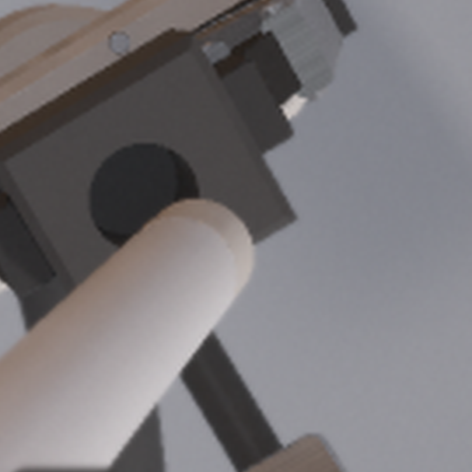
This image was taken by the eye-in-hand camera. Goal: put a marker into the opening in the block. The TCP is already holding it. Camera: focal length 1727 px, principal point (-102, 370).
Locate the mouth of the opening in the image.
(143, 198)
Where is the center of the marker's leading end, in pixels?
(199, 252)
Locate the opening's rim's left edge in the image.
(88, 198)
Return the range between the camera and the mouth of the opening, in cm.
29.8 cm
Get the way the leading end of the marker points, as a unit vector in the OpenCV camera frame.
[0.36, -0.29, 0.89]
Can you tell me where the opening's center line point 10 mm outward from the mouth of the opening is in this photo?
(152, 205)
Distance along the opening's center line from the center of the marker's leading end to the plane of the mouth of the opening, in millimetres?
Unclear from nearly end-on: roughly 23 to 54 mm. A side view would settle it.
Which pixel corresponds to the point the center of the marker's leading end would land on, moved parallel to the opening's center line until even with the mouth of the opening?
(150, 210)
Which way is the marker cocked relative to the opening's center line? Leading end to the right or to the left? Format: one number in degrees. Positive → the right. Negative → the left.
21
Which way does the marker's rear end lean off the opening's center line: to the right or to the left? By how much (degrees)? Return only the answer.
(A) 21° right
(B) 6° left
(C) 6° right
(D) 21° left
D
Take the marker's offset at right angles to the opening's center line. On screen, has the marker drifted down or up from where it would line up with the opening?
Down
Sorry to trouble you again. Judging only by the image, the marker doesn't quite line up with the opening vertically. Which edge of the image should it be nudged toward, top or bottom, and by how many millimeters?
Top, 2.0 mm
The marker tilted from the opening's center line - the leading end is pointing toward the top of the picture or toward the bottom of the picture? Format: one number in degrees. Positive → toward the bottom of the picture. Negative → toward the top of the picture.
-5
